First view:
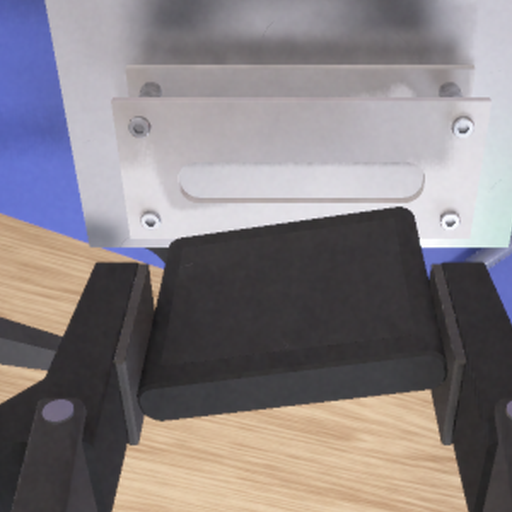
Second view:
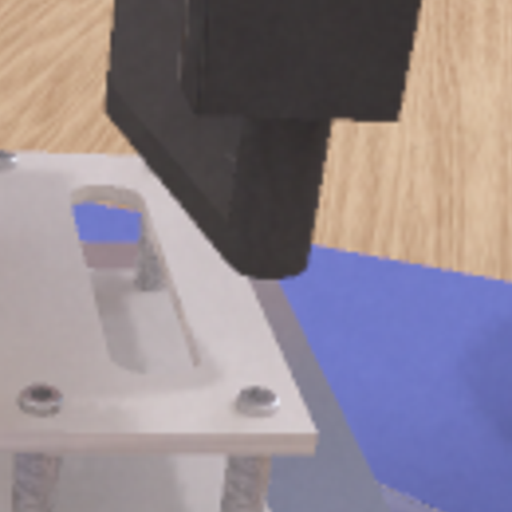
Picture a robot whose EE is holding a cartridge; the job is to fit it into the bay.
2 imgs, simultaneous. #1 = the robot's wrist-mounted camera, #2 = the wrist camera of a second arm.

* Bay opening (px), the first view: (301, 183)
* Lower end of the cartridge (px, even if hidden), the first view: (290, 238)
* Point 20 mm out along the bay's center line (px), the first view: (302, 230)
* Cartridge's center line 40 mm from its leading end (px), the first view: (290, 361)
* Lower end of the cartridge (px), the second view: (195, 185)
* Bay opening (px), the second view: (128, 268)
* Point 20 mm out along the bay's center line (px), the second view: (142, 116)
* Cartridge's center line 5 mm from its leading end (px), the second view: (200, 146)
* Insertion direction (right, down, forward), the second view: [-0.08, 0.87, 0.49]
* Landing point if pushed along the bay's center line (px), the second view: (185, 278)
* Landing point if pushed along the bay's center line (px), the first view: (290, 209)

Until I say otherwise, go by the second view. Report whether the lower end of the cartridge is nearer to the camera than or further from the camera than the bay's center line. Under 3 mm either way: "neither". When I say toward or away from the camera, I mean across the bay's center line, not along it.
neither

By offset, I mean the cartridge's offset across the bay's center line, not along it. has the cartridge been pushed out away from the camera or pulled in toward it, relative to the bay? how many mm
pulled in toward the camera, 1.2 mm

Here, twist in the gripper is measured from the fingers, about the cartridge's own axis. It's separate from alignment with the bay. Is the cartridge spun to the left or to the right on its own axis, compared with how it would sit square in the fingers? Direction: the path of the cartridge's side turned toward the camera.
Right

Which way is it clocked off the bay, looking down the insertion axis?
Counterclockwise

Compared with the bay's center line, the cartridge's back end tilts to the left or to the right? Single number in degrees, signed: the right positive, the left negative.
1

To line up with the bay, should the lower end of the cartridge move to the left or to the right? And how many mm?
Left, 7.2 mm

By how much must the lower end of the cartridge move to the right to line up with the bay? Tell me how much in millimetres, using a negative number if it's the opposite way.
-7.2

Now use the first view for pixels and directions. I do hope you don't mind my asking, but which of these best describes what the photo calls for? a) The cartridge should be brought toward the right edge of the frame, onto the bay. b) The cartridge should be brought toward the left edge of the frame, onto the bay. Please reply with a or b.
a

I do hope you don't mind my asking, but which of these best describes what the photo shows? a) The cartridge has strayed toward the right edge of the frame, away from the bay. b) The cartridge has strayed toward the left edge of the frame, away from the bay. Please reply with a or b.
b

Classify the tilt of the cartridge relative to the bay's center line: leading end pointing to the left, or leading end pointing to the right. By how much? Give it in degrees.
0°
